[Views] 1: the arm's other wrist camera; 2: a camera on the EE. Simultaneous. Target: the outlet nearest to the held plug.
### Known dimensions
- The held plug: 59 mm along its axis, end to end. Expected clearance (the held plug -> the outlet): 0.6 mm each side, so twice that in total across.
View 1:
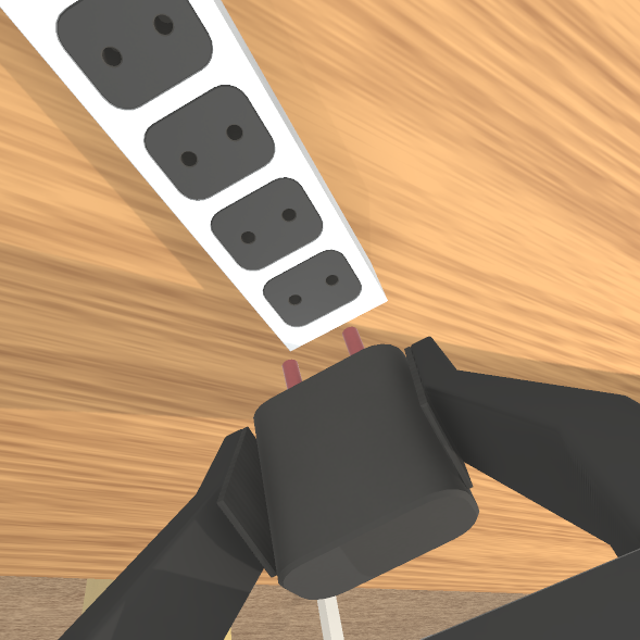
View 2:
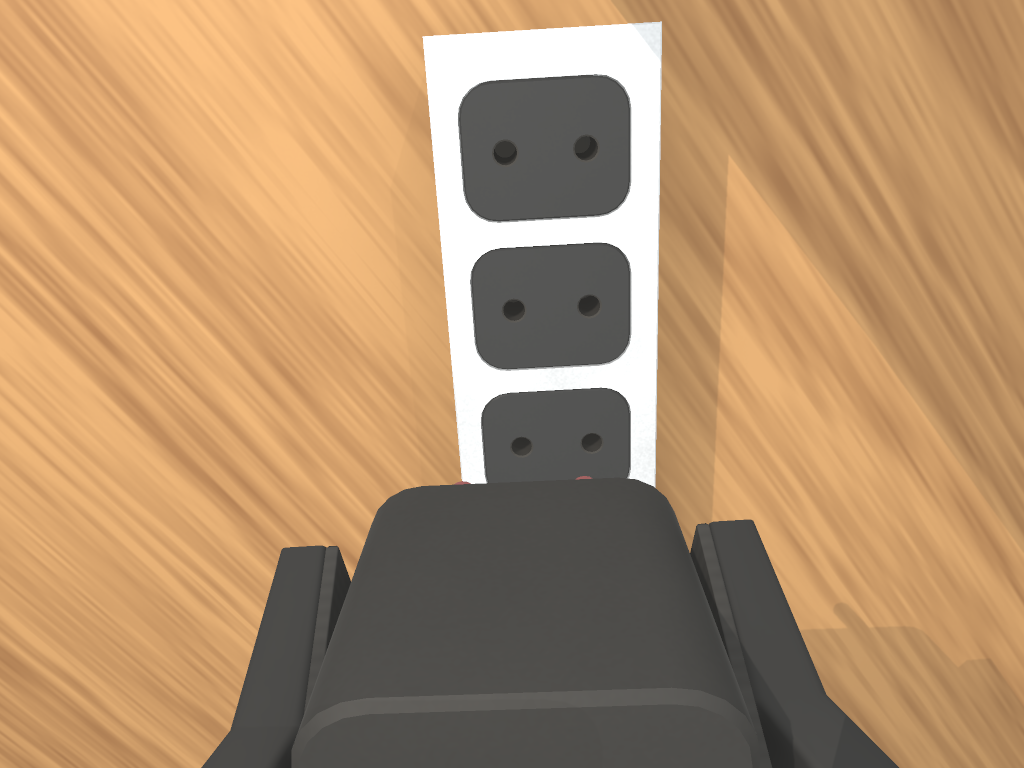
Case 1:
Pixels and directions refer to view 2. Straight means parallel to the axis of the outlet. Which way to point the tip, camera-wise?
Toward the camera.
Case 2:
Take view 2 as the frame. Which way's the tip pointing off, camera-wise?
Away from the camera.
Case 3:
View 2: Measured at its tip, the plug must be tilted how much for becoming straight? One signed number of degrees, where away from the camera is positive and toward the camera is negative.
-2°
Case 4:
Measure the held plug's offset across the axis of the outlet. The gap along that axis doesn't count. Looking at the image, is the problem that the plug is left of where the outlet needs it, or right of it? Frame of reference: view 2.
It's left of it.
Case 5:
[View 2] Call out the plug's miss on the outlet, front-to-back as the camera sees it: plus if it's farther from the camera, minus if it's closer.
+3.8 mm
